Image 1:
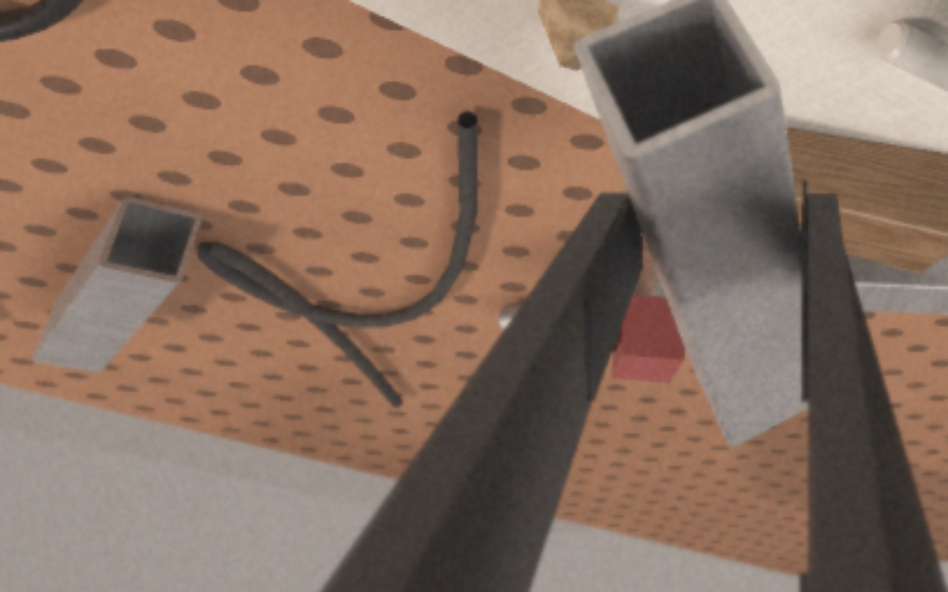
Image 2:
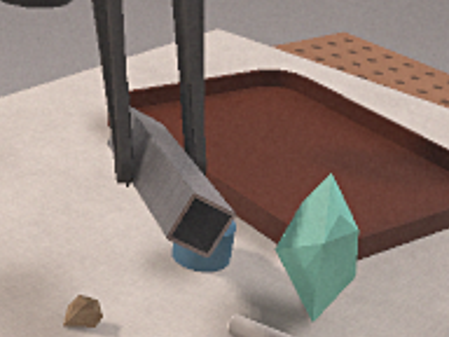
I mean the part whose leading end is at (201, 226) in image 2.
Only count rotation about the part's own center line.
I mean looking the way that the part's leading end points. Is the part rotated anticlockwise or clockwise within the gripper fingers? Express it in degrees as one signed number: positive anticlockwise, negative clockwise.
27.2

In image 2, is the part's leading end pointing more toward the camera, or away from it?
toward

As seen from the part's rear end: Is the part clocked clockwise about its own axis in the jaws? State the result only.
no

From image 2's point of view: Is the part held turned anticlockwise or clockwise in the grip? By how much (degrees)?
clockwise, 27.2°

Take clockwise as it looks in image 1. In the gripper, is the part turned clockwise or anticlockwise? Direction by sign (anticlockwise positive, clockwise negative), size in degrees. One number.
27.2
